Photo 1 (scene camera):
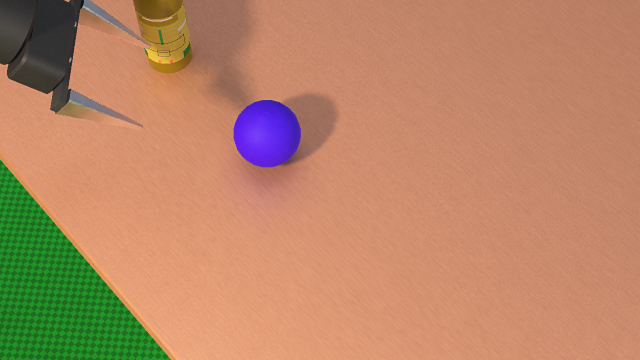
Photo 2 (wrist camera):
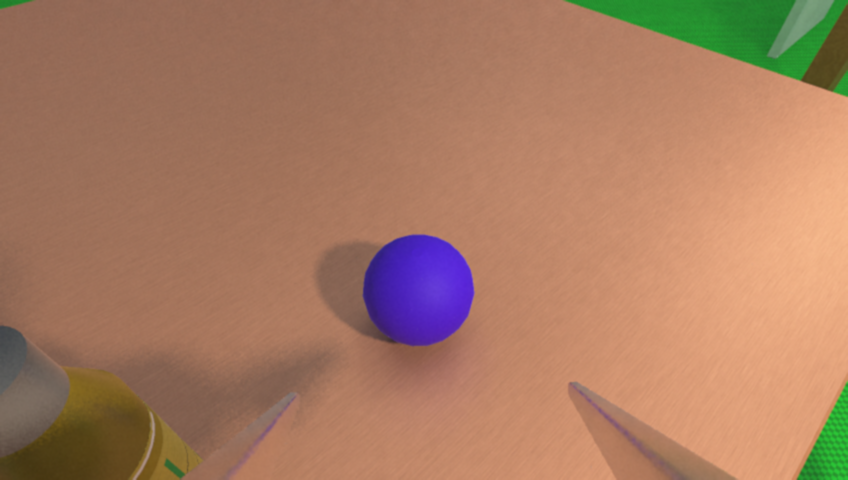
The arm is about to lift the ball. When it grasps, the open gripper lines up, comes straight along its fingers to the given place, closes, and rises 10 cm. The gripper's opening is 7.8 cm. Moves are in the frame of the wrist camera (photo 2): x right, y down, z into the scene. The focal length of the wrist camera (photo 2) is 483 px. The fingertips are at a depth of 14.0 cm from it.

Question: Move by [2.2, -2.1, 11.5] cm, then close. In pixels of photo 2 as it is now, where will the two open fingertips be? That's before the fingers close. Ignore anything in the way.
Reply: [396, 286] and [544, 281]

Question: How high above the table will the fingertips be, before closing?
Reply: 3.6 cm

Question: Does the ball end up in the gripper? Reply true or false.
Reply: false
